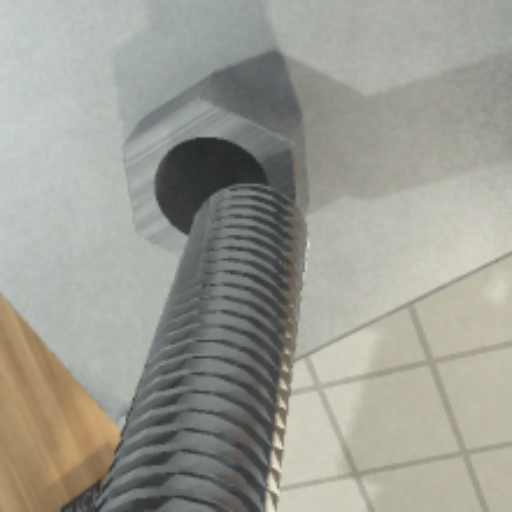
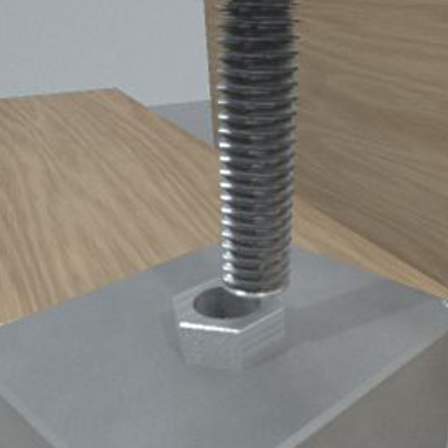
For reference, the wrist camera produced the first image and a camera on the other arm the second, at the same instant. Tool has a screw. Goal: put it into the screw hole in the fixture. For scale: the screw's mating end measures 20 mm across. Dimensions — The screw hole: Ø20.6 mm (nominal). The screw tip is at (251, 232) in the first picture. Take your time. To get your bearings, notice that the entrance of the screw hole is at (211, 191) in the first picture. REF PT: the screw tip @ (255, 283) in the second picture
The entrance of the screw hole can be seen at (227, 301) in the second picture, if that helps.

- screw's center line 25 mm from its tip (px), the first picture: (232, 315)
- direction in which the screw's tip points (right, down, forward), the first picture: [0.08, -0.44, 0.89]
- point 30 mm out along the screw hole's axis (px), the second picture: (220, 203)
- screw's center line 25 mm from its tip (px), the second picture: (256, 199)
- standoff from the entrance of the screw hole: 7.0 mm
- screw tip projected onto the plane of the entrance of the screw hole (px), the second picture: (255, 305)
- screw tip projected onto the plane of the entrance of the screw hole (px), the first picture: (257, 214)

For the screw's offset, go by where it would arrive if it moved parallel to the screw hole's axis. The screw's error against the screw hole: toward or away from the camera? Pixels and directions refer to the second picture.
Toward

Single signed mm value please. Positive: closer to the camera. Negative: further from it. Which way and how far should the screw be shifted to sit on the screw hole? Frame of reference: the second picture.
-3.0
